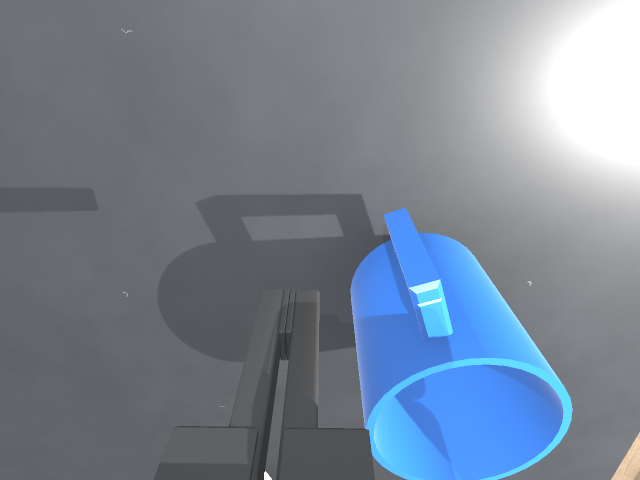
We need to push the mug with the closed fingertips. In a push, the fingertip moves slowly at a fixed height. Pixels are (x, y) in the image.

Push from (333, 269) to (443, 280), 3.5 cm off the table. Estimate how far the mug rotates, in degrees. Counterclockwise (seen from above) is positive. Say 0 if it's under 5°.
-38
